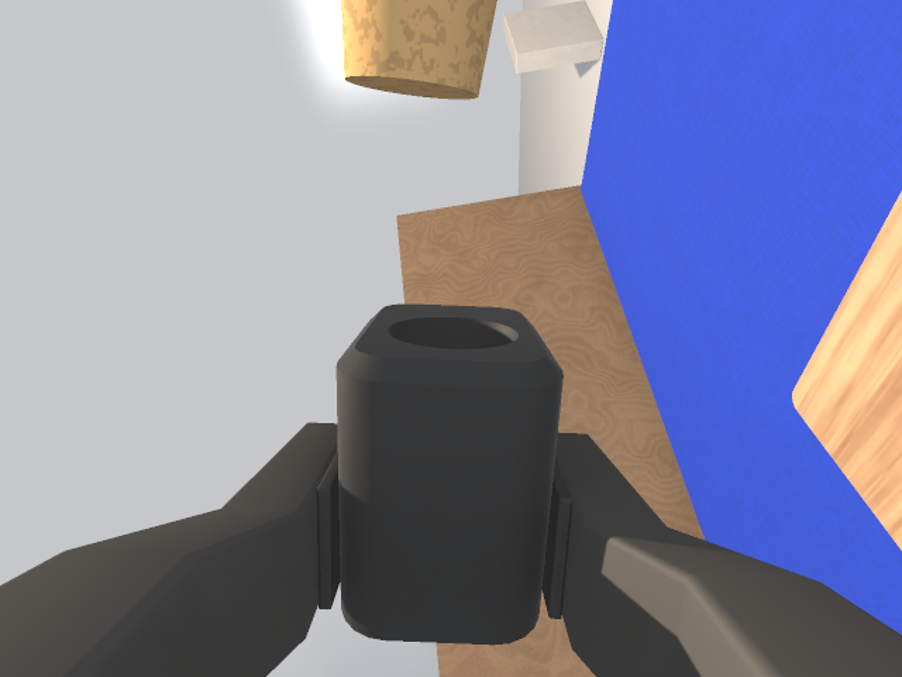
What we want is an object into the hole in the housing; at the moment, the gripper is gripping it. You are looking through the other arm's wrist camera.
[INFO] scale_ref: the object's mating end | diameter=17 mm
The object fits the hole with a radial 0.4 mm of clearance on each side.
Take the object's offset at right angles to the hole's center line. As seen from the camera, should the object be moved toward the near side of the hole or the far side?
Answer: far
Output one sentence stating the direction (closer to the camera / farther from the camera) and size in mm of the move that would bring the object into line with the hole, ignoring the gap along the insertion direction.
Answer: Move it 4.6 mm farther from the camera.
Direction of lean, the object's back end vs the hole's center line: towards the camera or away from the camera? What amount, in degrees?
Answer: towards, 5.7°
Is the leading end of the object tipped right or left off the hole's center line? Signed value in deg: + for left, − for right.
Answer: 3.9
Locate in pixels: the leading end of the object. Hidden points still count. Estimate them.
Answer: (412, 88)
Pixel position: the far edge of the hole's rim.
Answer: (450, 317)
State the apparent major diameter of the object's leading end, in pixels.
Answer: 134 px
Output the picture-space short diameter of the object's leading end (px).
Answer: 16 px
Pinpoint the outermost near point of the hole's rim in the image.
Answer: (455, 348)
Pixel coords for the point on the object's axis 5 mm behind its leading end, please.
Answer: (416, 37)
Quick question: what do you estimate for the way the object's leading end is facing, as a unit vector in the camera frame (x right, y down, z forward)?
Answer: [-0.11, 0.93, 0.34]
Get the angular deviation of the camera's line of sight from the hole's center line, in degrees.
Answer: 76.3°
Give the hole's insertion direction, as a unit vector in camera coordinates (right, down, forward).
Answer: [-0.04, 0.97, 0.25]
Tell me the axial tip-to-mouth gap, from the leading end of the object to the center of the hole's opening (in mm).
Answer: 28.9 mm
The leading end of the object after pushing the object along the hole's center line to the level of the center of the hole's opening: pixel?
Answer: (408, 338)
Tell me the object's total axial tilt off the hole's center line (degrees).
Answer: 6.9°
